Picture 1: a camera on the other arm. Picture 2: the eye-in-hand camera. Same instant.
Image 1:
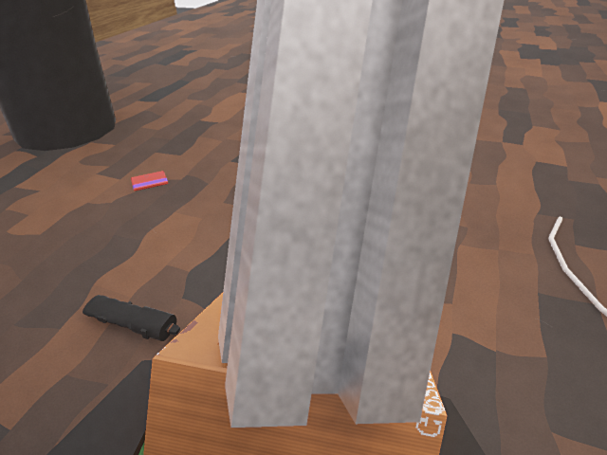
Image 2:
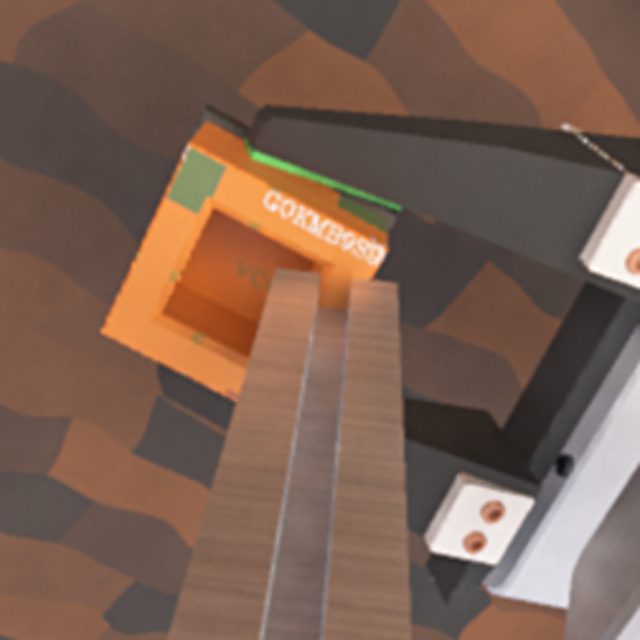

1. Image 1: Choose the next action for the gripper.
Roll the held bar 21 deg clockwise, as seen from its rear end. Shift the held bar 16.3 mm farther from the camera. Then push it straight in.
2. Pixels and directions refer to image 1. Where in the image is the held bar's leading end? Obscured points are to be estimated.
(305, 374)
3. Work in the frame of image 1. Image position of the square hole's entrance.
(310, 328)
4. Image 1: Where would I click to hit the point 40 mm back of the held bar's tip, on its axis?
(358, 30)
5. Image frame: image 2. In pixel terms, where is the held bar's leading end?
(329, 333)
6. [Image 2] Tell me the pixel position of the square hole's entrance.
(240, 292)
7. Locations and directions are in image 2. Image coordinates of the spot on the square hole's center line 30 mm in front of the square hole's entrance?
(217, 355)
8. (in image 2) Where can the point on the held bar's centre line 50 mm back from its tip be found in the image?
(313, 460)
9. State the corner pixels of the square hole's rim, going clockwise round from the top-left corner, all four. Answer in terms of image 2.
(211, 208), (324, 268), (267, 371), (159, 316)
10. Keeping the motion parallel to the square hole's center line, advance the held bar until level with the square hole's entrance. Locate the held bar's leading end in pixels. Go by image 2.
(329, 332)
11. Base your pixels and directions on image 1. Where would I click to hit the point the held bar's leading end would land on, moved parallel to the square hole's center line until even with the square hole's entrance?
(305, 378)
